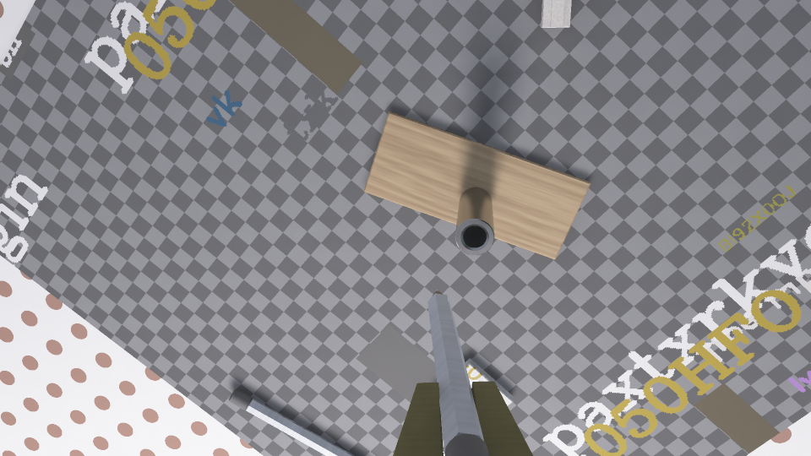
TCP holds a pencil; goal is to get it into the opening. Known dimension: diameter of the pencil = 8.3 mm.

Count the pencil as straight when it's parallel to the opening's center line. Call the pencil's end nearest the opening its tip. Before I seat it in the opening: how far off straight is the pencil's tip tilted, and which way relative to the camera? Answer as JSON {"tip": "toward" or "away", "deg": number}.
{"tip": "away", "deg": 9}

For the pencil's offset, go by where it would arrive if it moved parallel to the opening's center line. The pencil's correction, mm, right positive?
12.7 mm

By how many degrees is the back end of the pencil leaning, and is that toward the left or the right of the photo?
6°, toward the right.

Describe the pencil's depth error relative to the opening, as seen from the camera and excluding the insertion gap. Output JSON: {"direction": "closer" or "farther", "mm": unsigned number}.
{"direction": "farther", "mm": 13.1}

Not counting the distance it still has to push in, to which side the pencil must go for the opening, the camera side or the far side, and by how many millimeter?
To the camera side, 13.1 mm.
